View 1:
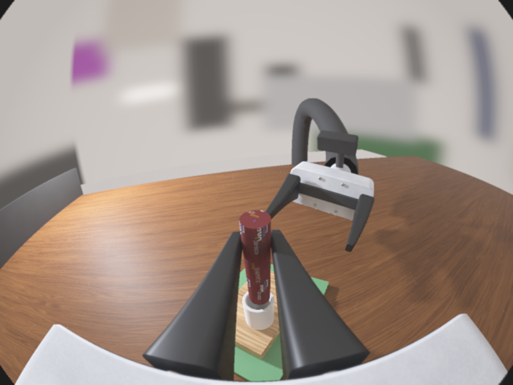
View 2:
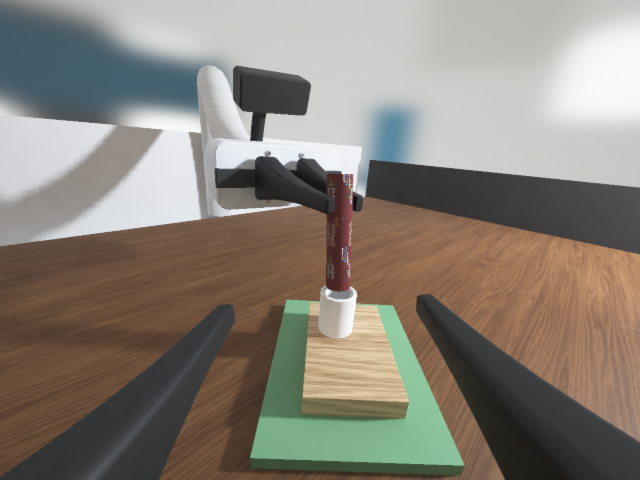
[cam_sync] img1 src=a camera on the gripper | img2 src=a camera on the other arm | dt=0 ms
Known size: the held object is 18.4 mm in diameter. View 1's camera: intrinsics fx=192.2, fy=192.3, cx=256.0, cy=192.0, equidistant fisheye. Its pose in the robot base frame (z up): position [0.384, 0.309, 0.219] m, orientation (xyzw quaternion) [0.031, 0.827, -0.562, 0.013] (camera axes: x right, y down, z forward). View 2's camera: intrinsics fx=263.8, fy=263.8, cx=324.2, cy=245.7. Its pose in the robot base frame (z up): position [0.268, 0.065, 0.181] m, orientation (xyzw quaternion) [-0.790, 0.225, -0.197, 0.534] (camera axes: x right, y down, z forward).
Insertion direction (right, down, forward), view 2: [-0.07, 0.93, 0.35]
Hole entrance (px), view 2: [338, 291]
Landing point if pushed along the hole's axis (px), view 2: [337, 292]
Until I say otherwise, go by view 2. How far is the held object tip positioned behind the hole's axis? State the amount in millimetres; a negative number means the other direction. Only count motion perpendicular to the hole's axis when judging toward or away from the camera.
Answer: -1.1
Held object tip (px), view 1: [259, 296]
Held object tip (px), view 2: [338, 286]
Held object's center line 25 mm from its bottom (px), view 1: [258, 279]
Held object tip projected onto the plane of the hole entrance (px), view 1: [259, 299]
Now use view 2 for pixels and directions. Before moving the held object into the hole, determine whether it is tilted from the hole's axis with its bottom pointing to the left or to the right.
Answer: Right
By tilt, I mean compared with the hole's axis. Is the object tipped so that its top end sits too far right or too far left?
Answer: left
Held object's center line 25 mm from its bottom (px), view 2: [338, 255]
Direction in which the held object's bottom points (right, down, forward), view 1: [0.04, 0.88, 0.47]
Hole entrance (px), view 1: [258, 299]
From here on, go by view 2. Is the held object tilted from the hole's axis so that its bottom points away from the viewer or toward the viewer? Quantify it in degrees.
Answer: Toward, 4 degrees
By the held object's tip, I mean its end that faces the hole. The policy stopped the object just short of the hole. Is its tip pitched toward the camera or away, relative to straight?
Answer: Its tip is pitched toward the camera.
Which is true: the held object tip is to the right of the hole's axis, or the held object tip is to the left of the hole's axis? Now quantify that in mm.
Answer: Left, 0.9 mm
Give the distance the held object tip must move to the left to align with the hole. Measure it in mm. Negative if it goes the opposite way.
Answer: -0.9
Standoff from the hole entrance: 5.0 mm
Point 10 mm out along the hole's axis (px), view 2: [339, 280]
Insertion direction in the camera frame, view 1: [0.06, 0.93, 0.37]
